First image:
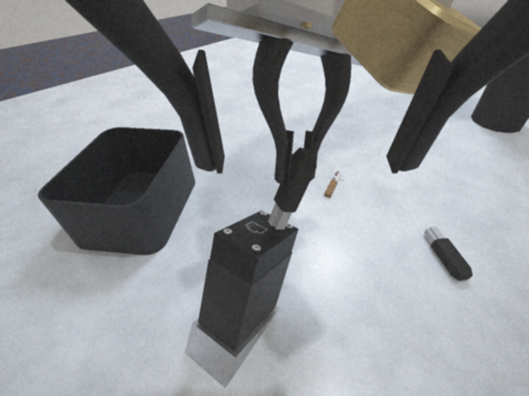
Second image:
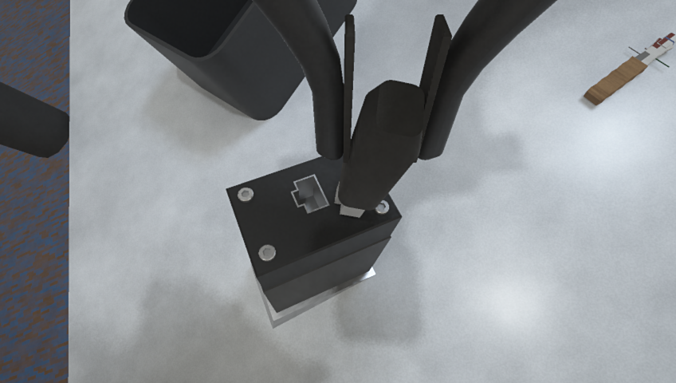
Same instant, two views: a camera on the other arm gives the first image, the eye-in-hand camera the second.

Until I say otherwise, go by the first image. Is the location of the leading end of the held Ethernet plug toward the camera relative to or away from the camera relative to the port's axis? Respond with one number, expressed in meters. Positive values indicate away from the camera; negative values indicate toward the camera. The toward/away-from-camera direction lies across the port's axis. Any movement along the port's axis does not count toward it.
0.0061
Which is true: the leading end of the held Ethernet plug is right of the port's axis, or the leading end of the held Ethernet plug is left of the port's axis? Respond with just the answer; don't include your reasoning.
Right
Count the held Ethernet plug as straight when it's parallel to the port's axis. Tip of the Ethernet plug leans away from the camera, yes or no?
Yes
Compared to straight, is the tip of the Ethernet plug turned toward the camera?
No
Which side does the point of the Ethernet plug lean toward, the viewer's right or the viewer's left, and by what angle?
The viewer's left, 7.2°
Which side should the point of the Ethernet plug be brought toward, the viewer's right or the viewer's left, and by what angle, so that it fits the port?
The viewer's right, 7.2°
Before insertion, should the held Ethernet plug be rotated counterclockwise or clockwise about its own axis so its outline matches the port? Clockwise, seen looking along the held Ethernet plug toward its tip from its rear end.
Counterclockwise
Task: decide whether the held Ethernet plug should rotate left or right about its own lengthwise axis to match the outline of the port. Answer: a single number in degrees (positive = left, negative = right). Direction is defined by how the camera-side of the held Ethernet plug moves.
-32.0
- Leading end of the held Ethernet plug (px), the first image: [276, 223]
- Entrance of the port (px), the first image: [256, 227]
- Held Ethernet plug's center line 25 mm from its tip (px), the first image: [290, 192]
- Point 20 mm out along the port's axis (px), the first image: [262, 200]
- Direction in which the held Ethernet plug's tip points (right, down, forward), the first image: [-0.34, 0.83, 0.45]
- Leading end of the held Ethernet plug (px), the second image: [351, 199]
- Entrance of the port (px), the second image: [311, 193]
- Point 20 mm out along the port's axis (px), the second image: [311, 161]
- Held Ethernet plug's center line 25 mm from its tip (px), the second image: [367, 169]
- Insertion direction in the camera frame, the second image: [-0.08, 0.46, 0.89]
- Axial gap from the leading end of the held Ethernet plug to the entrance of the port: 0.0030 m
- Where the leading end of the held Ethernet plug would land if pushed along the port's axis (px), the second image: [350, 203]
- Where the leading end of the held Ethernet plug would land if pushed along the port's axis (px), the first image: [275, 227]
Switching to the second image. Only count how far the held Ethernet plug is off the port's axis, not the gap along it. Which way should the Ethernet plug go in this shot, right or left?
It should go left.
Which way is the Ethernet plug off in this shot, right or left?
It's off to the right.
